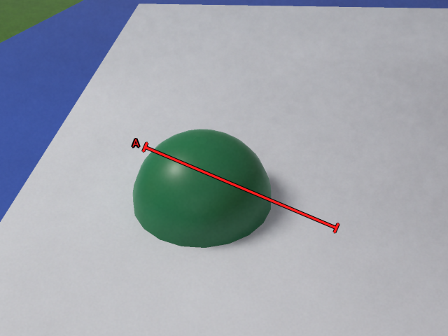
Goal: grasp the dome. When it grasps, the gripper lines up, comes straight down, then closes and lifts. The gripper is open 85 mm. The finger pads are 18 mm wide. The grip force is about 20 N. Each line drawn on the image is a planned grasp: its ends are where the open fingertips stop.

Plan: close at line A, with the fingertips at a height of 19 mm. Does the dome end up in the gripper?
No
